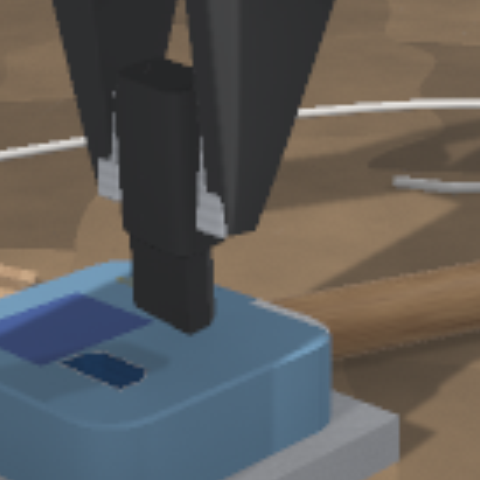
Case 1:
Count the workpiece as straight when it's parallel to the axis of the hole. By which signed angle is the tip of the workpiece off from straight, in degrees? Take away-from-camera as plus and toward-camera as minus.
+8°
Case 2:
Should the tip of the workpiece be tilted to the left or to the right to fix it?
The tip should be tilted to the left.
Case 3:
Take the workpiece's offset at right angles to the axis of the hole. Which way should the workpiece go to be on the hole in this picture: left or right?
left
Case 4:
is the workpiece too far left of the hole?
no
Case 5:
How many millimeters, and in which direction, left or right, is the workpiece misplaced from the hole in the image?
14.3 mm, right
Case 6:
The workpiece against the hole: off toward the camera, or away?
away
